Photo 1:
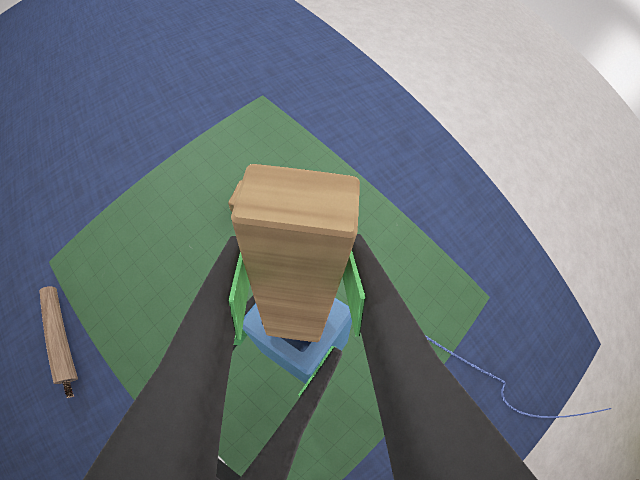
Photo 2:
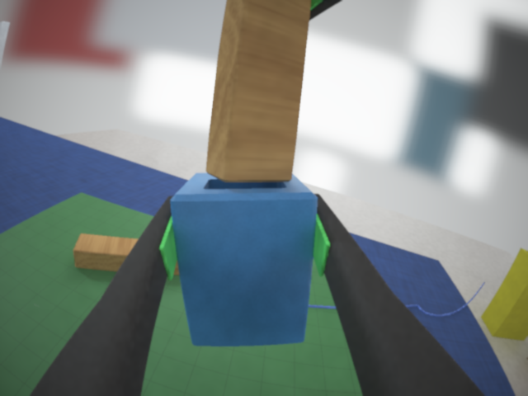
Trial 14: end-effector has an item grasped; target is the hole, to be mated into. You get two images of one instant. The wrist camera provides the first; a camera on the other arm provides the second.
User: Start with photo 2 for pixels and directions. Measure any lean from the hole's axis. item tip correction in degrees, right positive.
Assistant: 6

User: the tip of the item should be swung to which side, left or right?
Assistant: right

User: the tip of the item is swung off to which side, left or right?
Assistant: left

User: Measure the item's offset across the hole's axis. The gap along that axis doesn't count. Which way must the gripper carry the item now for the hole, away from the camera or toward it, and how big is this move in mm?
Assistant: Toward the camera, 1.3 mm.

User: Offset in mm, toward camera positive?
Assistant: -1.3 mm

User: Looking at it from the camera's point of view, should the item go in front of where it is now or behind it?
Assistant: front

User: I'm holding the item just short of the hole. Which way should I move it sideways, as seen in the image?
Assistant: Left.
